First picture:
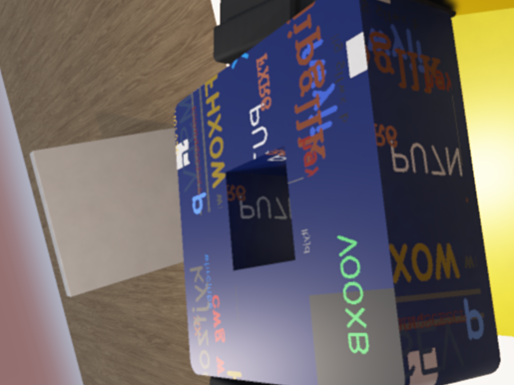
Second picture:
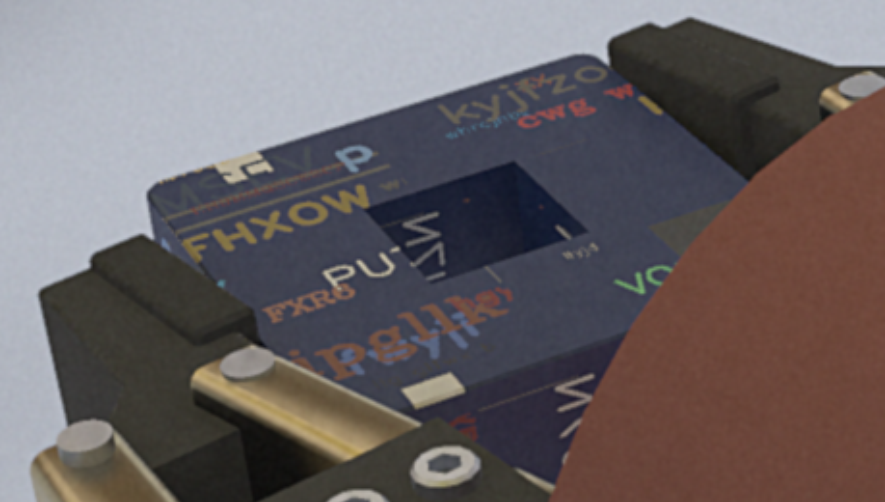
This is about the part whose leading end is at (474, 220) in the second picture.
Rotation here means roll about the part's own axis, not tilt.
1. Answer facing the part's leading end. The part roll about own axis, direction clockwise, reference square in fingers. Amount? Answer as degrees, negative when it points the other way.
10
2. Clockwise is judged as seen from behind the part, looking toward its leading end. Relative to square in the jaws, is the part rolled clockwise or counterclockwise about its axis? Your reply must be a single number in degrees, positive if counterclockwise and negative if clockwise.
10
